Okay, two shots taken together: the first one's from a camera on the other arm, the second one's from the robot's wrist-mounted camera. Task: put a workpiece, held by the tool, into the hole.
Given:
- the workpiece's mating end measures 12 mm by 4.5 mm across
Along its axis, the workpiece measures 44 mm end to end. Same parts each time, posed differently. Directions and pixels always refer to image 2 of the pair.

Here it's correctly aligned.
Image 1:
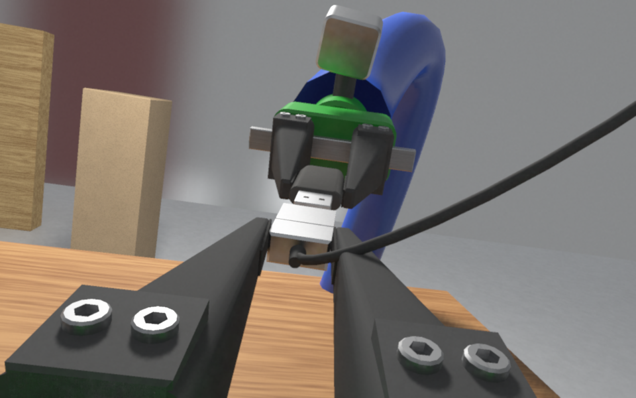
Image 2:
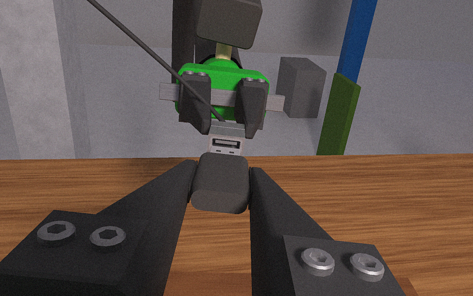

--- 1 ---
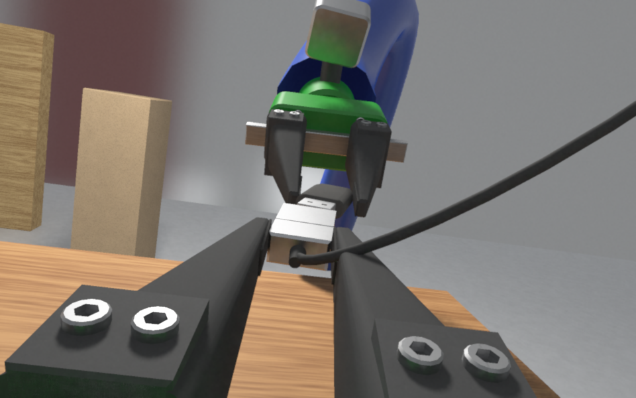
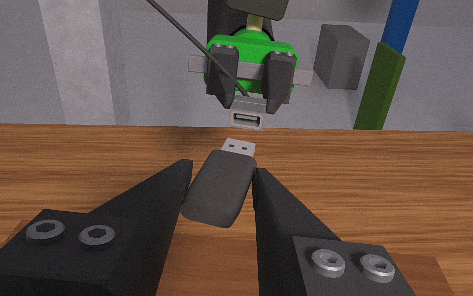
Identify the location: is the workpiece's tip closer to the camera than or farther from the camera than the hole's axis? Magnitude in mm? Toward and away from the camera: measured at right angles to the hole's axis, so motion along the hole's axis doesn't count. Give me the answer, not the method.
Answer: Farther, 4.2 mm
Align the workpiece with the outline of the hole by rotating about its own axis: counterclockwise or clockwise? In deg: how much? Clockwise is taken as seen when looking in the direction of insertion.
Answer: Clockwise, 1°
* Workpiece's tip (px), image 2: [240, 145]
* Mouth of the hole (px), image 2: [246, 119]
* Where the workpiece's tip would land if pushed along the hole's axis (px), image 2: [245, 128]

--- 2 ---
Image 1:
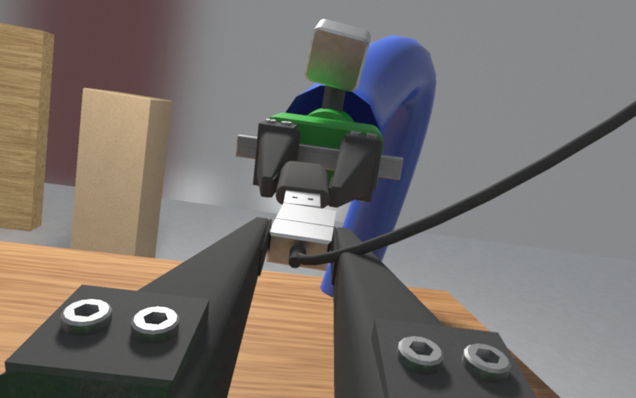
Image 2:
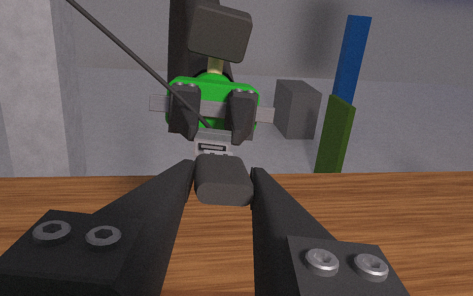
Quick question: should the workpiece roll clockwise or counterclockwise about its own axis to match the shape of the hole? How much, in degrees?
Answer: 0°
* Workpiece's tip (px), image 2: [217, 155]
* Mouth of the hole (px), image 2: [211, 149]
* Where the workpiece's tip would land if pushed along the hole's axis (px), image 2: [218, 150]
